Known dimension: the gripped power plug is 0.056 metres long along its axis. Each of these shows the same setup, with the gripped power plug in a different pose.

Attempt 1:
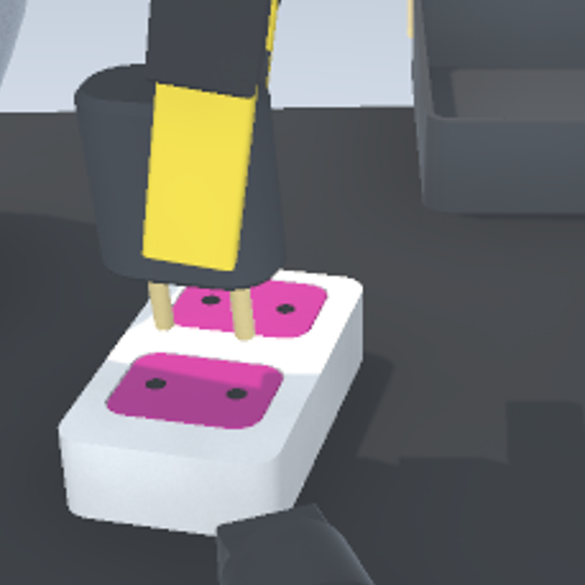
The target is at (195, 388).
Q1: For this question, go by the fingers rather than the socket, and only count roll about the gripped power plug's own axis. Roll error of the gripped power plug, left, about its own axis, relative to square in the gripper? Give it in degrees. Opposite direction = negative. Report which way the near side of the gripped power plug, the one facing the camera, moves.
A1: 15.2
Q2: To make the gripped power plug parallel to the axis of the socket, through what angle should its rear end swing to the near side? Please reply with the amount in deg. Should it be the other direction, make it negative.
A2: -1.3
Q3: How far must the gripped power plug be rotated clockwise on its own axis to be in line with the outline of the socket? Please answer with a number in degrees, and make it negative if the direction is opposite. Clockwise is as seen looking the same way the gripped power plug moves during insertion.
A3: -4.9
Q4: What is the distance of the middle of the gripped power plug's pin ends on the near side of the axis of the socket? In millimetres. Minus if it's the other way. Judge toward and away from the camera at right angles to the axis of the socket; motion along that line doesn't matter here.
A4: 2.3
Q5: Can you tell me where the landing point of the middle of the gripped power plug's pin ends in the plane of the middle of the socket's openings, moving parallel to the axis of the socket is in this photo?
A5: (208, 393)

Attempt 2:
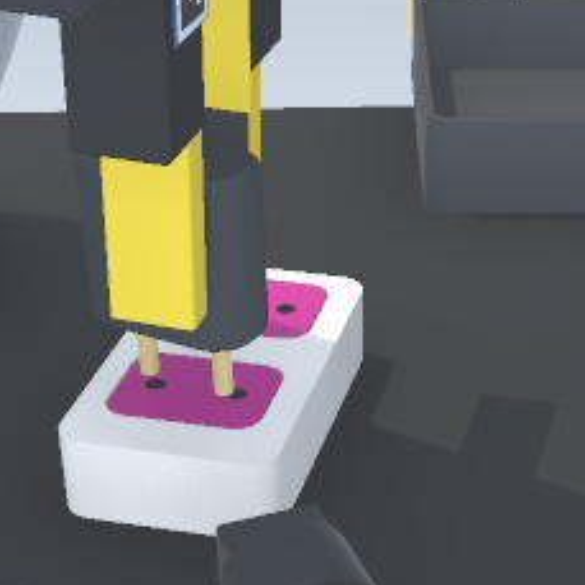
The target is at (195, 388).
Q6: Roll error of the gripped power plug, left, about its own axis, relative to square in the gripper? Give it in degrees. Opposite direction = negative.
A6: 10.6
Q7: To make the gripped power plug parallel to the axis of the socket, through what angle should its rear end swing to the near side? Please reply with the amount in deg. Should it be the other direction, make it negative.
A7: -3.4
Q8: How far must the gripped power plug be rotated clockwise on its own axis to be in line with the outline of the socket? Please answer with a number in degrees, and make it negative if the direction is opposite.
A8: -12.1
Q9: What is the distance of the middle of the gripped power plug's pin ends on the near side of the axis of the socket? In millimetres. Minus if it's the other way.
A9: -0.5
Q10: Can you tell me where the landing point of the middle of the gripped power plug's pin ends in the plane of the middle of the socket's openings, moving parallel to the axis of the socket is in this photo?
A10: (187, 388)

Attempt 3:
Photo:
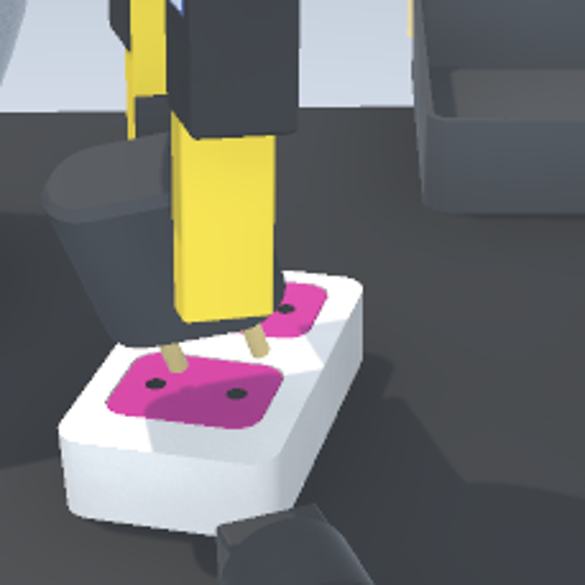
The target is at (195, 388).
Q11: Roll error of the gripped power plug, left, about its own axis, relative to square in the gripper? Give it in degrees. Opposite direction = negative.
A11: 21.8
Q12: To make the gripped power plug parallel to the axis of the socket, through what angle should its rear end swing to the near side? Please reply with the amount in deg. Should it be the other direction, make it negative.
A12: -15.6
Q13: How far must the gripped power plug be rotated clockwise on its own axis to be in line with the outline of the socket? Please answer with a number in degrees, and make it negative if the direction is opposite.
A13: 12.9
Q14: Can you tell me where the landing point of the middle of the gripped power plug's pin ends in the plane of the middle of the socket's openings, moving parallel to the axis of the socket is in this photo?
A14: (221, 387)

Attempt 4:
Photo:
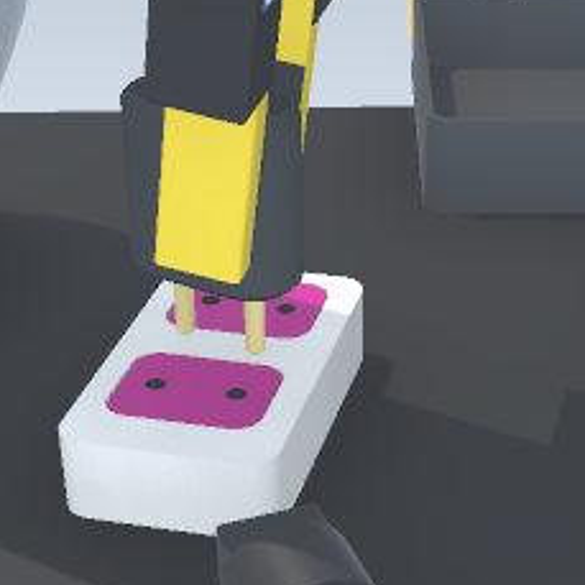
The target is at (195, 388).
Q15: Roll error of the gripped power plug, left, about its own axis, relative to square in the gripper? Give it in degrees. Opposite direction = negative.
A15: 18.1
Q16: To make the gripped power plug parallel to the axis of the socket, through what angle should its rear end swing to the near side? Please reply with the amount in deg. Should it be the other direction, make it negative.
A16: 1.9
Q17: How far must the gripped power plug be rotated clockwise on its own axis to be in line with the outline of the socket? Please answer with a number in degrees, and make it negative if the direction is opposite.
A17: -18.1
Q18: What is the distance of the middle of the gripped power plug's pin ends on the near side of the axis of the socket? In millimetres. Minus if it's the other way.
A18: -4.2
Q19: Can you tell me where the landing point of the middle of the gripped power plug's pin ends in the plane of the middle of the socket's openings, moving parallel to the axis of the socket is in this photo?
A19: (222, 378)

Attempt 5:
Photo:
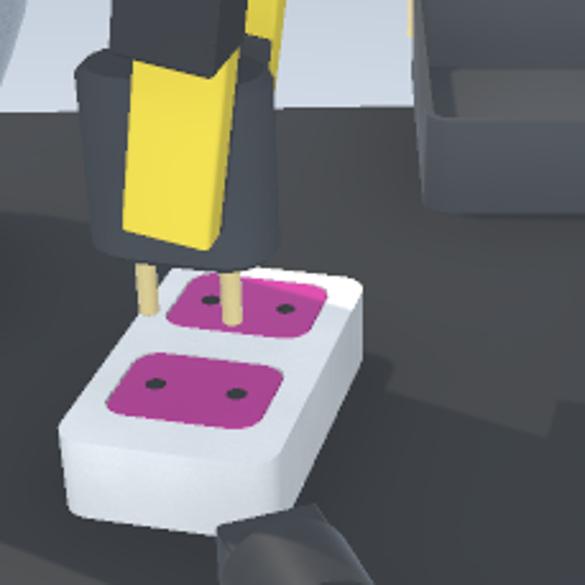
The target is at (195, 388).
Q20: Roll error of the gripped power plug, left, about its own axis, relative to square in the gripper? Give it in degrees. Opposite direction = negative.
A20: 0.0
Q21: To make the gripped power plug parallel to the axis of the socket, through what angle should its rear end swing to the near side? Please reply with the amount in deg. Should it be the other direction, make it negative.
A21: 0.0
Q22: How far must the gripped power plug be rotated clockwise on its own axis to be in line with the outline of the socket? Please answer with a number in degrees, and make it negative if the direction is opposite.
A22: 0.0
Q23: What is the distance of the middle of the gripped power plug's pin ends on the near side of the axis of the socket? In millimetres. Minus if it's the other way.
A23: 0.0
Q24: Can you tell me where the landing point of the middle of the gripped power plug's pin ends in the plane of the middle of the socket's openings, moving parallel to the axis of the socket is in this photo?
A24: (195, 388)

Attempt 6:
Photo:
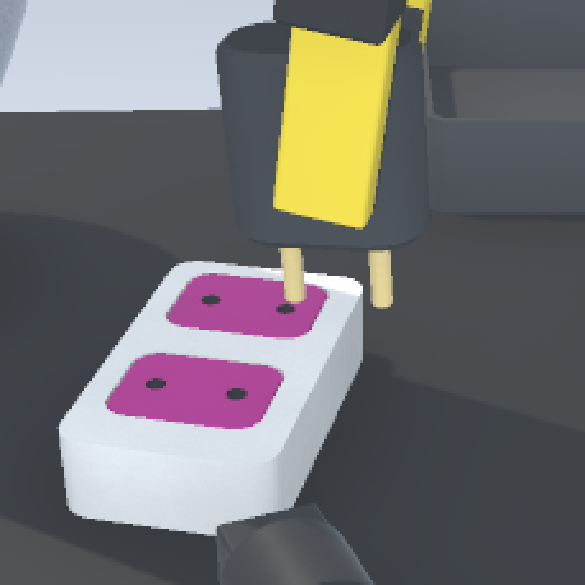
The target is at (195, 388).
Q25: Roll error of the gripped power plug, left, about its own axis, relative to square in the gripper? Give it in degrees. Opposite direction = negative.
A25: 0.0
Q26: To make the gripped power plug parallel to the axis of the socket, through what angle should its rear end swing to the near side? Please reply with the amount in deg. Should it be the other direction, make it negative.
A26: 0.9
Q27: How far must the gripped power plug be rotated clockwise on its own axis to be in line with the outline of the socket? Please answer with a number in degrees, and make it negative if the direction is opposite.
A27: 0.0
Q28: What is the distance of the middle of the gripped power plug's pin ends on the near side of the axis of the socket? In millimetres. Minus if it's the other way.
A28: 12.0
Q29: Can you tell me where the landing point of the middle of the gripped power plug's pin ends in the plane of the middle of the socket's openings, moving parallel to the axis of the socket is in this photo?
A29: (340, 412)

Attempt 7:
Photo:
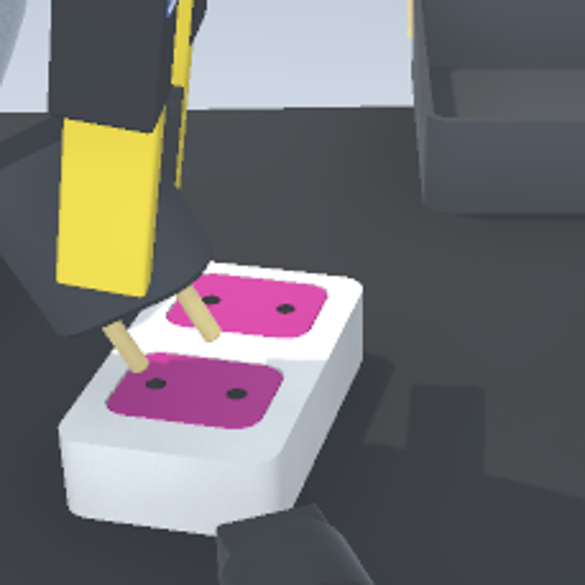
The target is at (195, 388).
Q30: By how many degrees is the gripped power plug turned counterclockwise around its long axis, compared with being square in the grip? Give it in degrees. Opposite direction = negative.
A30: -0.5
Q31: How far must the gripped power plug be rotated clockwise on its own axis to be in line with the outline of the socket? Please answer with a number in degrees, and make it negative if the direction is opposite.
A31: 9.2
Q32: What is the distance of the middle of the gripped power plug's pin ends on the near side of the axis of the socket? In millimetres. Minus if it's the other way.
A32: -1.9
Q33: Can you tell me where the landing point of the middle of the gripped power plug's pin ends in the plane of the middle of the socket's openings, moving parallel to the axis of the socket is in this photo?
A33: (180, 385)
